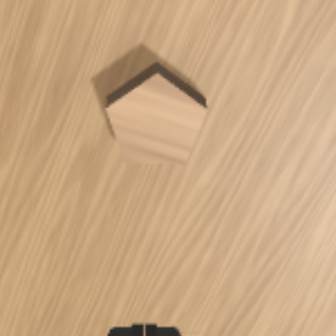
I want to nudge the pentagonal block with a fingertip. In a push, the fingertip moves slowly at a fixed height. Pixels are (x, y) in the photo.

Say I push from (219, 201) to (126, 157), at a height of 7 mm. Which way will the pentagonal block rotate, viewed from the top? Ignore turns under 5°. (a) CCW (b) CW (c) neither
b
